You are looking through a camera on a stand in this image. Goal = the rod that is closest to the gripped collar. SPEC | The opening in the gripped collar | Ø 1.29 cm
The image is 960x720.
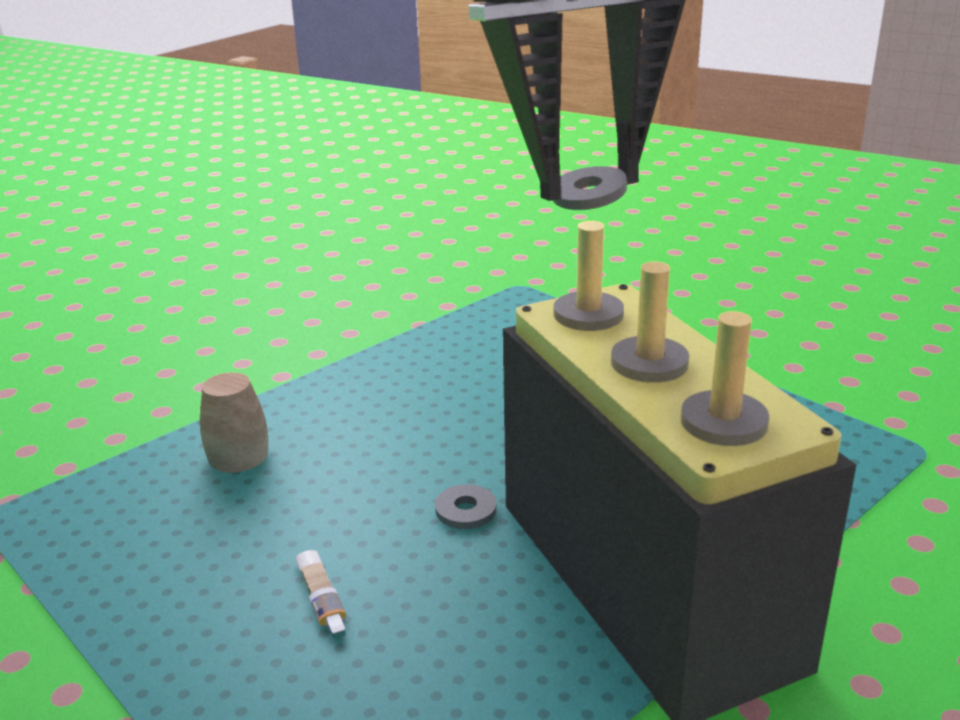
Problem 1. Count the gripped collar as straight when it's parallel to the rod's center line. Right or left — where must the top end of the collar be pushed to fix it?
It must be pushed to the right.
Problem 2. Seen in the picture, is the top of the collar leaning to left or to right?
left
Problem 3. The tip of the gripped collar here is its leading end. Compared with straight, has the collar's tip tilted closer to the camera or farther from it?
Farther from the camera.
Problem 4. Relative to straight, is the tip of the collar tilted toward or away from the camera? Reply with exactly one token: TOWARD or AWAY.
AWAY
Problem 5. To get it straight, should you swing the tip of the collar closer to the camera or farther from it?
closer
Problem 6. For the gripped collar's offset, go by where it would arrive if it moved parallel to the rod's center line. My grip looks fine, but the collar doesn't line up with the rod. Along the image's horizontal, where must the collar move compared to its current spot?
To the right of it.
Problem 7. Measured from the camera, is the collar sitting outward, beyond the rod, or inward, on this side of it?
Inward
